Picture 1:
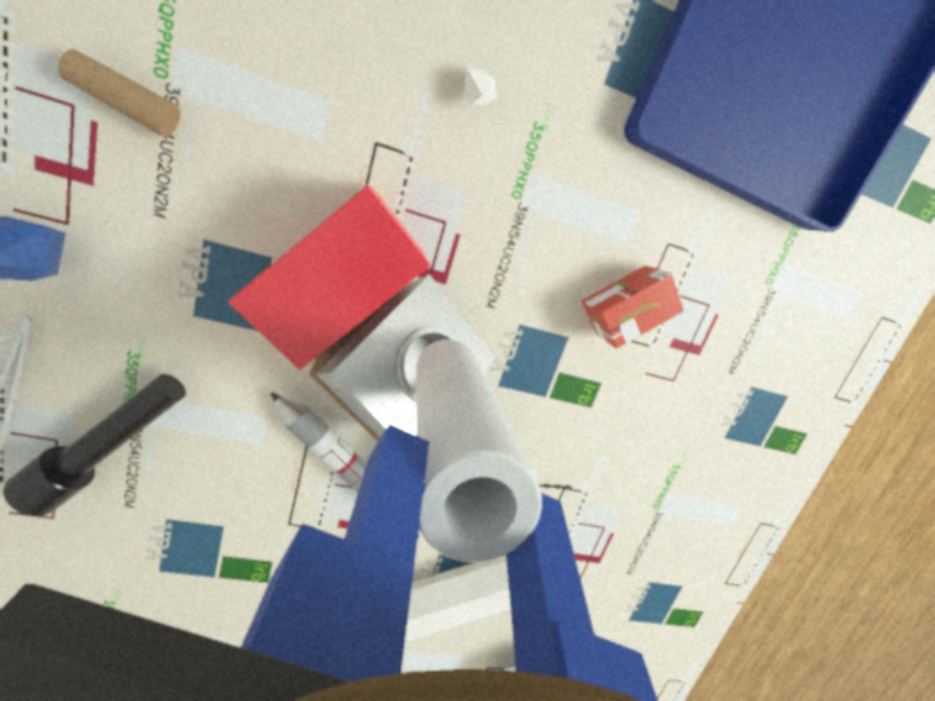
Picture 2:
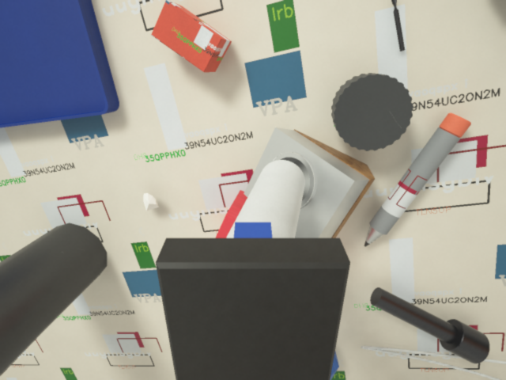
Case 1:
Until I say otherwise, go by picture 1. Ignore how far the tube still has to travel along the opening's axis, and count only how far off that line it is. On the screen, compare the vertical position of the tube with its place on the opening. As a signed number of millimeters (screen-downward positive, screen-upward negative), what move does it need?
-2 mm
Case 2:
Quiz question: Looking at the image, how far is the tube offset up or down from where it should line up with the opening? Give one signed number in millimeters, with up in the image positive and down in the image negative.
-2 mm
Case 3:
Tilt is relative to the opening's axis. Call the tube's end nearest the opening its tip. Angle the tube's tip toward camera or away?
toward
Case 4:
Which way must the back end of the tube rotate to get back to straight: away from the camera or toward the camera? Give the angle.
Away from the camera, 29°
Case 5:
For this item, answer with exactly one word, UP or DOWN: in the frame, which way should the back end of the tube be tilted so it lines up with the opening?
UP
